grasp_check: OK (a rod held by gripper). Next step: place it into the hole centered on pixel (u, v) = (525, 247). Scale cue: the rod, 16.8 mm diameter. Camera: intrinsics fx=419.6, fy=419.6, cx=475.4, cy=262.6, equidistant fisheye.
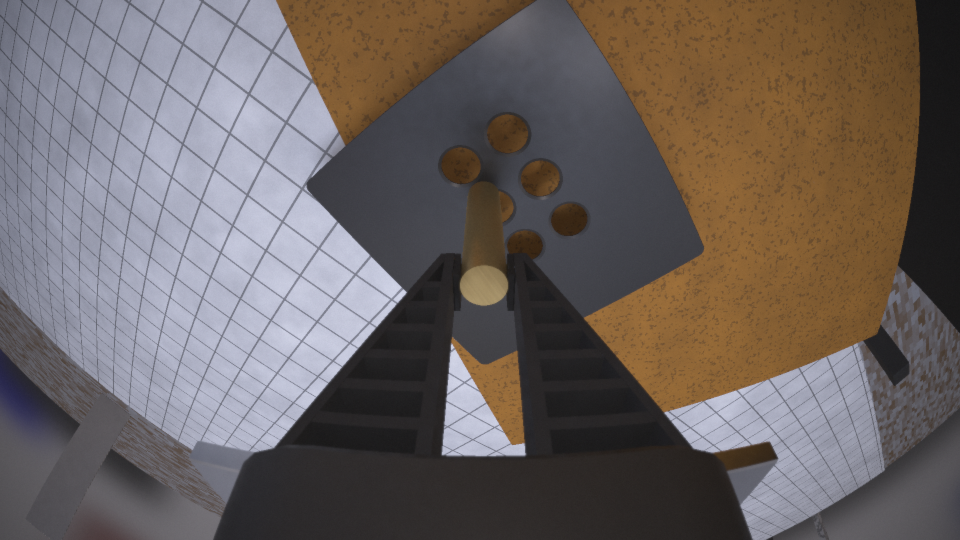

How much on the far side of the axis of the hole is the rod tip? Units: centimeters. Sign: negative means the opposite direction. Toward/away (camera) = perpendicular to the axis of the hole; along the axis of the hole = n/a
-3.6

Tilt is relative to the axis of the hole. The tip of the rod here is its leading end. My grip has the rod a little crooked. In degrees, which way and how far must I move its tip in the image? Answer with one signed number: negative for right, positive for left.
-3°

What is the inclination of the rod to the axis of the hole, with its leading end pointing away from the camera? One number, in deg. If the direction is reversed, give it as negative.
3

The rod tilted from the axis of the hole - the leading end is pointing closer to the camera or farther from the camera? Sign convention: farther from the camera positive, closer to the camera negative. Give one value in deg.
3

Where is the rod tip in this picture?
(483, 196)

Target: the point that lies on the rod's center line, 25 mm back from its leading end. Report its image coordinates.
(483, 216)

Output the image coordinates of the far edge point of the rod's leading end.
(484, 211)

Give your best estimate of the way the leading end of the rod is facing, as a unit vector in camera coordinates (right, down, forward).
[0.02, -0.51, 0.86]

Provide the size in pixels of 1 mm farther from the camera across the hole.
1.5

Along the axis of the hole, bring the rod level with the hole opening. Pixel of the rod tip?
(484, 190)
